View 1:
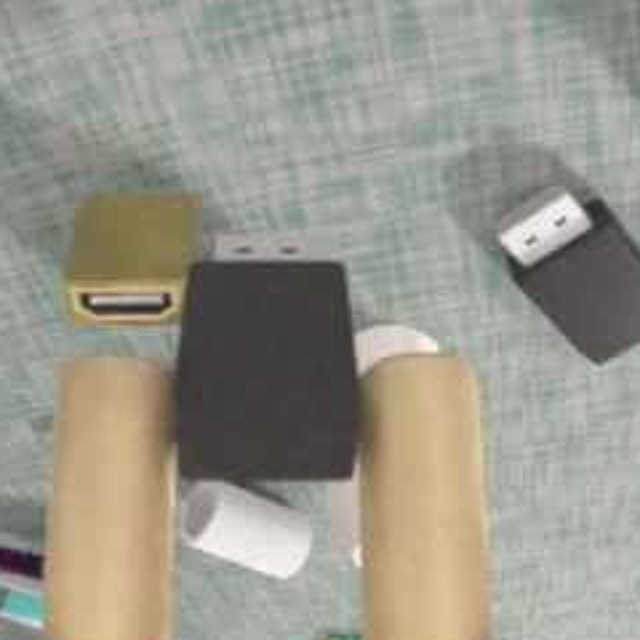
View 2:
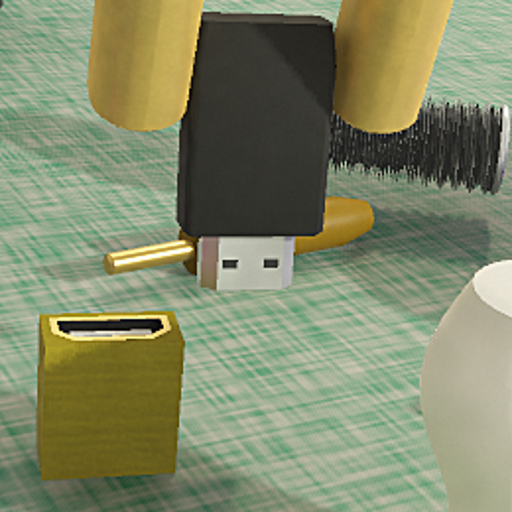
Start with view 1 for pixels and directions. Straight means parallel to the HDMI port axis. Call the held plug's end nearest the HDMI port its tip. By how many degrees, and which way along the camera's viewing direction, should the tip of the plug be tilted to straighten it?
6° toward the camera

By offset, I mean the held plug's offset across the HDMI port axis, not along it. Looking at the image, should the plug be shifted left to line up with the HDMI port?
Yes

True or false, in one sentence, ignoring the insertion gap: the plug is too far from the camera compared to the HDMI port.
False, it is not too far from the camera.
